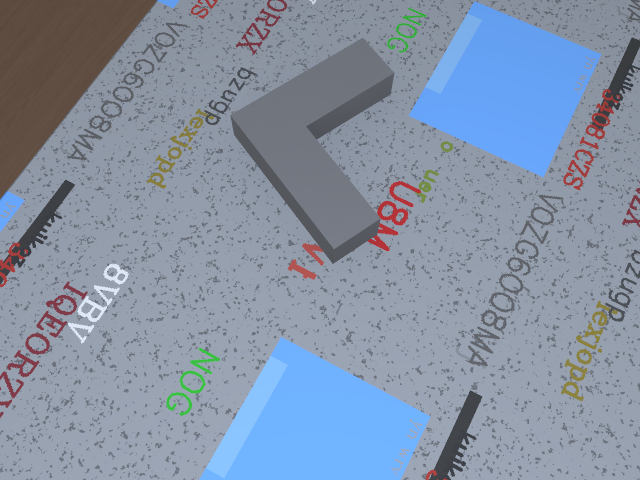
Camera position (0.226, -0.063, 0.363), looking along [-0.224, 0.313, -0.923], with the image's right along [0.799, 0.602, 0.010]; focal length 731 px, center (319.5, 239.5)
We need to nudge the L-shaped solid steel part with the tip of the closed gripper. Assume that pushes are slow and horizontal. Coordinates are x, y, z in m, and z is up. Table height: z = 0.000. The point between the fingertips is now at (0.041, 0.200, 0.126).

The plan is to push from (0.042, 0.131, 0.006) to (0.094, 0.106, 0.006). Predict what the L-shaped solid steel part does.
It slides along with almost no turn.
